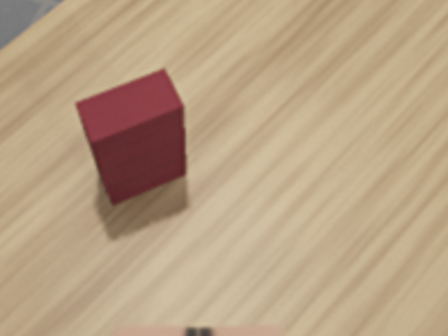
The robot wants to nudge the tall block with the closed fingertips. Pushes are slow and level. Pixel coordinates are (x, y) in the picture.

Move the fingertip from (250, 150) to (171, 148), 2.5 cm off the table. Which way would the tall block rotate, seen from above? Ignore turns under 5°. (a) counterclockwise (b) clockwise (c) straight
c
